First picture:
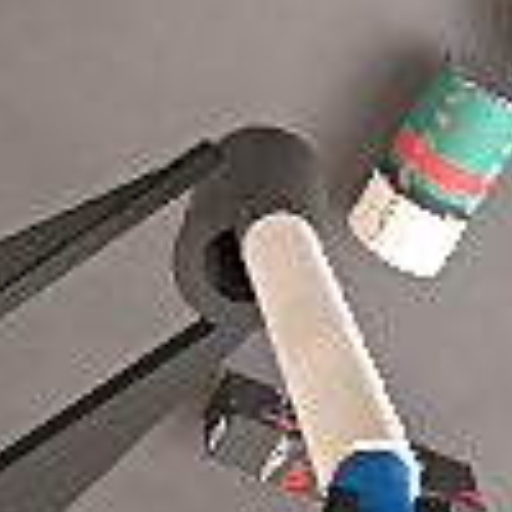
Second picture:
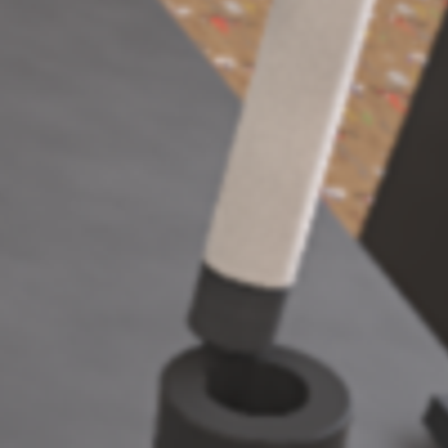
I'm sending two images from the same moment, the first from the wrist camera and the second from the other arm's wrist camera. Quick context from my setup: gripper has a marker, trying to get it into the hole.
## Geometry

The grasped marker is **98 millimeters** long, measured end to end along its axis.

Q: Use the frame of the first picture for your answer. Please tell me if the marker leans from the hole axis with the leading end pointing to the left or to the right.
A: Left

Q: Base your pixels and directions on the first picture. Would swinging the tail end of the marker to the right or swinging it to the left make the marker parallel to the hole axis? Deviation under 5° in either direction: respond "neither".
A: Left

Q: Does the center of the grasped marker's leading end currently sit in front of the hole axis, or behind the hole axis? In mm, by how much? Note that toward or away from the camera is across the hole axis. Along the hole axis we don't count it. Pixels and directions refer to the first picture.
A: In front, 8.6 mm

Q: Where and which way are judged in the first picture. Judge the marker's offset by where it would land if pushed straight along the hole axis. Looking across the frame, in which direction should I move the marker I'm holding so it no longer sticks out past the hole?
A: To the left.
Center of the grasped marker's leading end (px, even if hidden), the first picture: [270, 223]
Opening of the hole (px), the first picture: [243, 265]
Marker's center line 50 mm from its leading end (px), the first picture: [325, 363]
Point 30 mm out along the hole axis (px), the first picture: [226, 340]
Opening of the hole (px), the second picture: [255, 387]
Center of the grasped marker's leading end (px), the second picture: [228, 338]
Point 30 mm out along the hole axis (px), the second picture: [284, 161]
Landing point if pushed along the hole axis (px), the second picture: [226, 349]
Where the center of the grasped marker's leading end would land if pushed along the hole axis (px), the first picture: [271, 220]
